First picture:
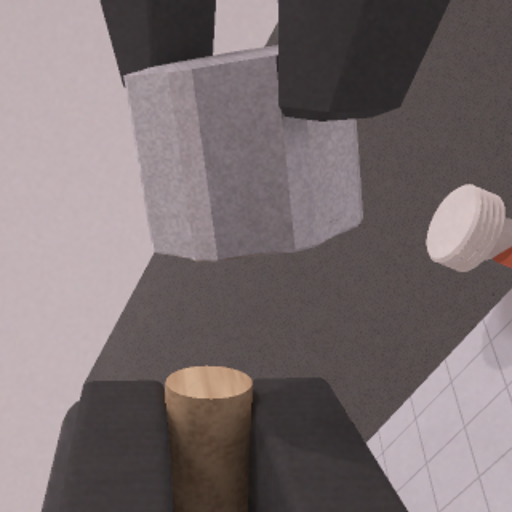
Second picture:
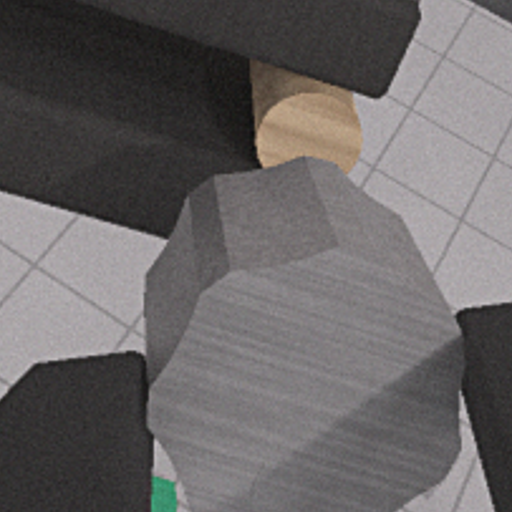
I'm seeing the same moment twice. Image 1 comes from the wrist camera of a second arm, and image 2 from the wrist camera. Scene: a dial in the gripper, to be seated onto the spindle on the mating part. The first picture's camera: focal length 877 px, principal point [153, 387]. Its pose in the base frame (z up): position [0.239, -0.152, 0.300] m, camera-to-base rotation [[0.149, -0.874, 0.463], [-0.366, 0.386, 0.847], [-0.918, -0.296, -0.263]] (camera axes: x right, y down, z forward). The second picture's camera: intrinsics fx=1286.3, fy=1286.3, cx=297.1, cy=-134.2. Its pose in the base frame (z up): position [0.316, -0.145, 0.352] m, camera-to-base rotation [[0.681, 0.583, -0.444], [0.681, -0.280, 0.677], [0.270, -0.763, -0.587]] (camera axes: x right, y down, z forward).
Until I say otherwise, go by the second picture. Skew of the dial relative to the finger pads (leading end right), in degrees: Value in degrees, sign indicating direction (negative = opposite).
-4
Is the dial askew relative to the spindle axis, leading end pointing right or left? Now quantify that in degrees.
left, 4 degrees
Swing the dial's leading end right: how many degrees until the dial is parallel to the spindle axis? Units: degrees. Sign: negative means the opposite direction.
4
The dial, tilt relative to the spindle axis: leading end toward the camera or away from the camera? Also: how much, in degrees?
away, 7 degrees
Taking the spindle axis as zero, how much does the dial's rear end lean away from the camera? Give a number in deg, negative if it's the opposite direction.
-7
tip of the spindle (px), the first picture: [208, 381]
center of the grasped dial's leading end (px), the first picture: [255, 232]
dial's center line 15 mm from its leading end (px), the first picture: [236, 64]
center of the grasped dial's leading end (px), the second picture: [282, 285]
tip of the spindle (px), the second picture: [309, 141]
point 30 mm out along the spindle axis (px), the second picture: [347, 372]
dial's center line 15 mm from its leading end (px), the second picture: [311, 397]
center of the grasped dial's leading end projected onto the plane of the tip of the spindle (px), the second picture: [271, 176]
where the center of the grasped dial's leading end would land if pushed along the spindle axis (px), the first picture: [250, 387]
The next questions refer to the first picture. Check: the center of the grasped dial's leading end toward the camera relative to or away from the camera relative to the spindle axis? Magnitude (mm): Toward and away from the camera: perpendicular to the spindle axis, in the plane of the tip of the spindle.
toward, 1.3 mm
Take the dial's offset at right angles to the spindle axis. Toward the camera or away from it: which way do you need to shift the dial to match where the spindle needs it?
Away
